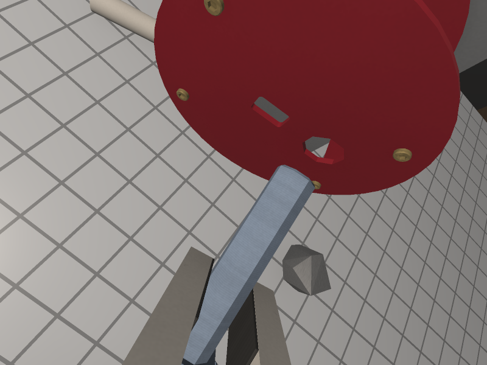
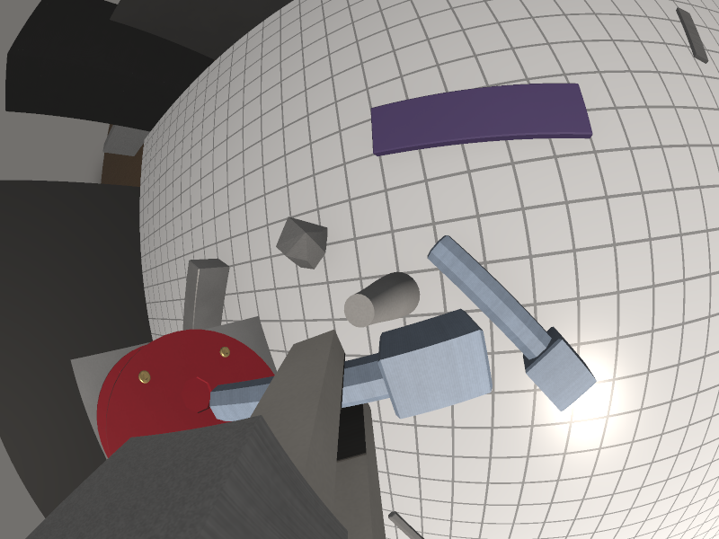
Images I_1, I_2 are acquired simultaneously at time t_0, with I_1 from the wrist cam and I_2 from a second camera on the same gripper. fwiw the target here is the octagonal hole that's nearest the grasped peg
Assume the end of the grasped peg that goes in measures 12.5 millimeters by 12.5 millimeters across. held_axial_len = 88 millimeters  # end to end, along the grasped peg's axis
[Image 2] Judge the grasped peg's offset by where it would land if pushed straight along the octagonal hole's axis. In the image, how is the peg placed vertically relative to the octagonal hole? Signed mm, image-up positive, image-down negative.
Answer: -2.7 mm
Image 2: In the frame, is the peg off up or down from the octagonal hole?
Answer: down
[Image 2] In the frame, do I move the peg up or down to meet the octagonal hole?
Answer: up
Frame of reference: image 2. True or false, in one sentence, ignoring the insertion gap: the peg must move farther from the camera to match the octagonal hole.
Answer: False, it must not move farther from the camera.
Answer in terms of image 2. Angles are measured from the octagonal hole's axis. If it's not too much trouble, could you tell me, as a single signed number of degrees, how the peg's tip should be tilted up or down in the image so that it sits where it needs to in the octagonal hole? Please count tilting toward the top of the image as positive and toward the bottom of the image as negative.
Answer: +6.5°
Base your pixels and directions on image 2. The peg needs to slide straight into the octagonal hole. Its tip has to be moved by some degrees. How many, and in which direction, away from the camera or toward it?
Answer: 19.2 degrees, away from the camera.
